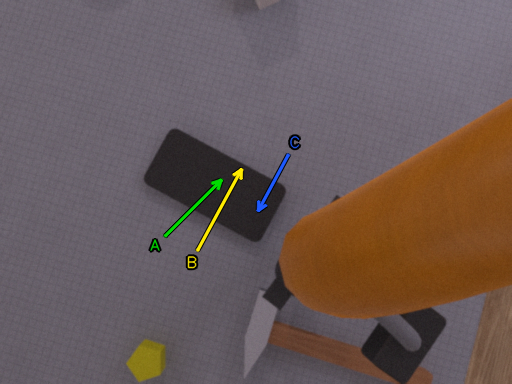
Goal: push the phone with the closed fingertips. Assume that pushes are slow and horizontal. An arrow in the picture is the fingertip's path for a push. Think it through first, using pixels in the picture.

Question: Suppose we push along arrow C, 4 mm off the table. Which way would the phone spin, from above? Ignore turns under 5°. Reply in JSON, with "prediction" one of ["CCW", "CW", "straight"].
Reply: Center of mass: (215, 185)
Path: (288, 154) to (258, 210)
Looking along the push, its line passes 54 mm left of the center of mass.
Pushing on the left turns it clockwise.
Answer: {"prediction": "CW"}
